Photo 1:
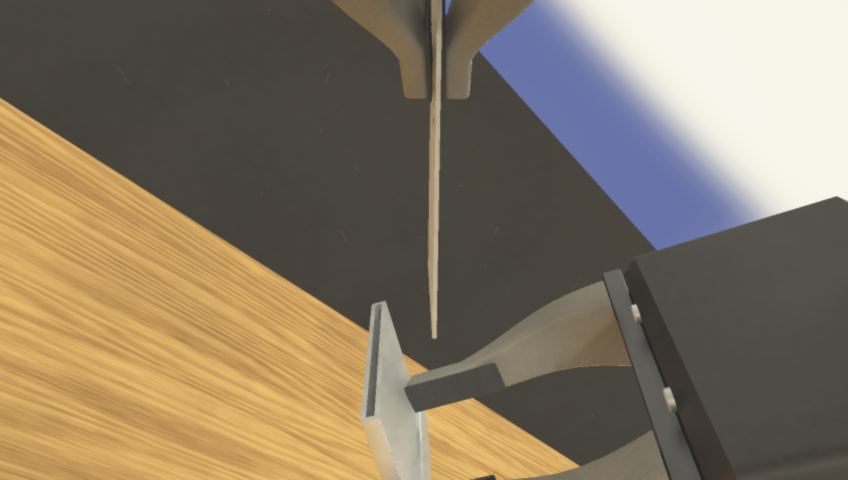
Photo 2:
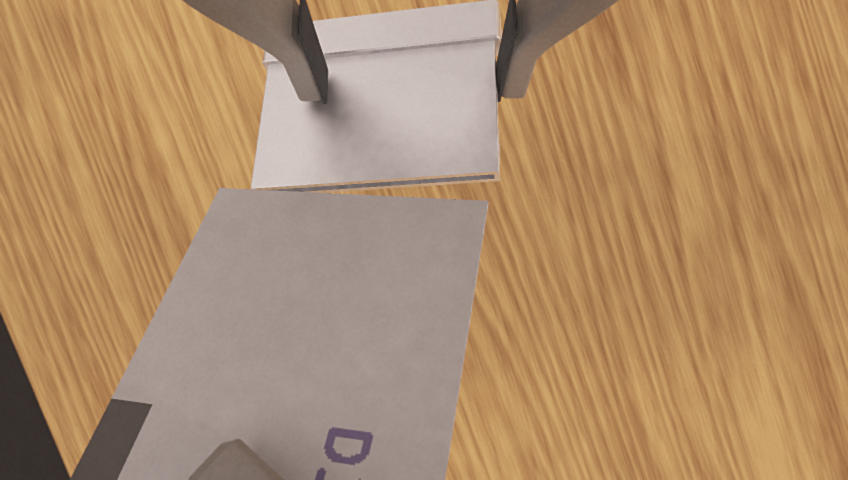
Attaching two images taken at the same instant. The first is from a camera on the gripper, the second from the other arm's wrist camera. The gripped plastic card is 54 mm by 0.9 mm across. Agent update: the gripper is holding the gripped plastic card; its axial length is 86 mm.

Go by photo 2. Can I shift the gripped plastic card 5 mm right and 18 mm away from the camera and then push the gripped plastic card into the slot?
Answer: Not yet. Tilt the gripped plastic card's back end 11° right and 13° away from the camera, pivoting on its tip. Then make that move, and slide it straight in.
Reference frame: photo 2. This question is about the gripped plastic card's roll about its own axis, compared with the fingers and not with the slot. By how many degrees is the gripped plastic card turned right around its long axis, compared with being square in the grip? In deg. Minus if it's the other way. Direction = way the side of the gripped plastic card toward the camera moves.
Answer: -3
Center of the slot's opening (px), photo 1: [375, 351]
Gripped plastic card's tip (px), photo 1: [431, 297]
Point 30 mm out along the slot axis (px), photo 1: [341, 250]
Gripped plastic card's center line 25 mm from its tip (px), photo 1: [432, 201]
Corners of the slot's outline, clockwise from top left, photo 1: [375, 305], [381, 304], [374, 414], [365, 416]
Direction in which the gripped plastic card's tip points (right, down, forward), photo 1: [-0.01, 0.97, 0.24]
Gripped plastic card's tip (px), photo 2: [347, 194]
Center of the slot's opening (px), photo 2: [372, 184]
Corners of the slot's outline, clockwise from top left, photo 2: [258, 190], [492, 174], [493, 178], [262, 194]
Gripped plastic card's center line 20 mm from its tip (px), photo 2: [317, 282]
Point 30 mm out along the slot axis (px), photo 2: [365, 313]
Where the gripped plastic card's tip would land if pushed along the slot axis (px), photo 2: [351, 141]
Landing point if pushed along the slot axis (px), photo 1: [442, 335]
